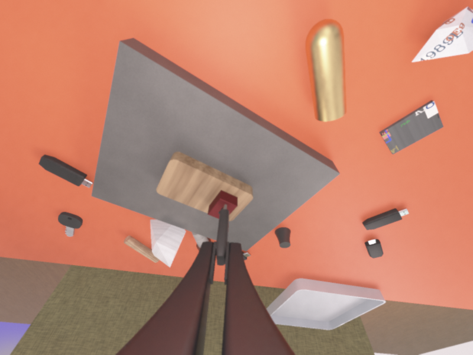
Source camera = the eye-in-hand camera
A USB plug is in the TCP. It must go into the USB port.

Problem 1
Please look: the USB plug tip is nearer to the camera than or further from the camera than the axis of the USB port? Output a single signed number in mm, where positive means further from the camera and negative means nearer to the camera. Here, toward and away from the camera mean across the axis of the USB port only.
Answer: -4.9
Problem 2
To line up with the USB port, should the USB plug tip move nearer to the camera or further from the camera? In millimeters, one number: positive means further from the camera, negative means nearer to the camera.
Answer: 4.9
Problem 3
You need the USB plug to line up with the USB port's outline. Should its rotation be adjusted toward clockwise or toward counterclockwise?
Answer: It should be adjusted toward clockwise.
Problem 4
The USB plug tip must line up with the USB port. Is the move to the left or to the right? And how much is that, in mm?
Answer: 2.2 mm left
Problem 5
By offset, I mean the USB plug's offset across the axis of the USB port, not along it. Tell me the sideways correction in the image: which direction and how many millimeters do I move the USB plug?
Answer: Left, 2.2 mm
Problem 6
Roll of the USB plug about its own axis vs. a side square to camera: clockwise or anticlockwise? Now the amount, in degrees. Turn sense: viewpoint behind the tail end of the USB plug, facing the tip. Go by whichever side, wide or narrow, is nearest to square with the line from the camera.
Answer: Can't tell exactly from this view: somewhere between 7° clockwise and 24° anticlockwise. I'd look again from closer, or from another side.
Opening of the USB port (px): [222, 210]
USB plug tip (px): [225, 208]
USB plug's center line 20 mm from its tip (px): [223, 232]
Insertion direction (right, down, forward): [0.03, -0.63, 0.77]
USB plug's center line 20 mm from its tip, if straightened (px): [223, 232]
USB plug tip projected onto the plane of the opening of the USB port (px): [225, 206]
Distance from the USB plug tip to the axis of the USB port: 5.4 mm
